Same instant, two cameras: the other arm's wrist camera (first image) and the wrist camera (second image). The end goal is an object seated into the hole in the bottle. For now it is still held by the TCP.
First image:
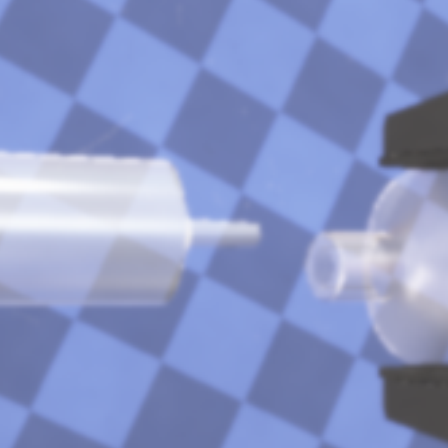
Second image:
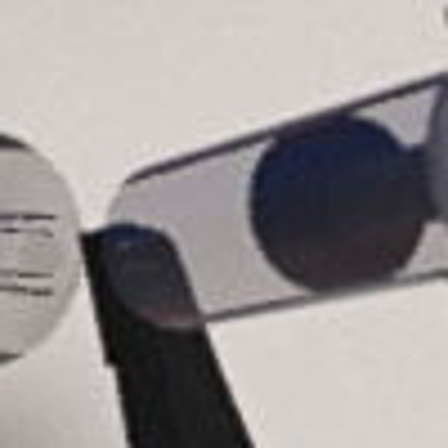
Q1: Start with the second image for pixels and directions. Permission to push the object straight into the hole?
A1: No. Swing the object's back end 8 degrees toward the bottom of the picture and 3 degrees to the far side, pivoting on its leading end. Move the object 0.0043 m to the near side. Then push it straight in.
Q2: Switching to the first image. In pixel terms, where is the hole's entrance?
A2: [323, 267]
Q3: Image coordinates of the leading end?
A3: [255, 235]
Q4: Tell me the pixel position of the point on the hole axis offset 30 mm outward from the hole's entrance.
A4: [114, 267]
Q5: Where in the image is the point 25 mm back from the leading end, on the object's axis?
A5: [59, 230]
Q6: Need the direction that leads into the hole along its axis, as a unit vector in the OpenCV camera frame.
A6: [0.83, 0.00, 0.56]
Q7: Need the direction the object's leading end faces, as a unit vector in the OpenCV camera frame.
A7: [0.90, 0.01, 0.43]
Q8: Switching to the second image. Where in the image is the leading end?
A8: [125, 257]
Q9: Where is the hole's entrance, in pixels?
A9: [42, 254]
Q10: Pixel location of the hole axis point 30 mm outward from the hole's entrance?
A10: [179, 264]
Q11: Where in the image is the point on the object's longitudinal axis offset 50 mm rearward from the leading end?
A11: [380, 194]
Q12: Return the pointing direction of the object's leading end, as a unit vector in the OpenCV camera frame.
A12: [-0.58, 0.15, 0.80]
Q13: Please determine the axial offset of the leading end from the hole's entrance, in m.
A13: 0.0111 m
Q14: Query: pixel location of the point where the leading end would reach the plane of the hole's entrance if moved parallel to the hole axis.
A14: [76, 254]
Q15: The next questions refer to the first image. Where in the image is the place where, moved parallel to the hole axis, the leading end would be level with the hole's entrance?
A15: [328, 236]
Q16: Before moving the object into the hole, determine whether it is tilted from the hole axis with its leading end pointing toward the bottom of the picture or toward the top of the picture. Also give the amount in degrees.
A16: Down, 1 degree
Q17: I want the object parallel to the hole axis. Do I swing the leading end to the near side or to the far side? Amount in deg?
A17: Far side, 9 degrees
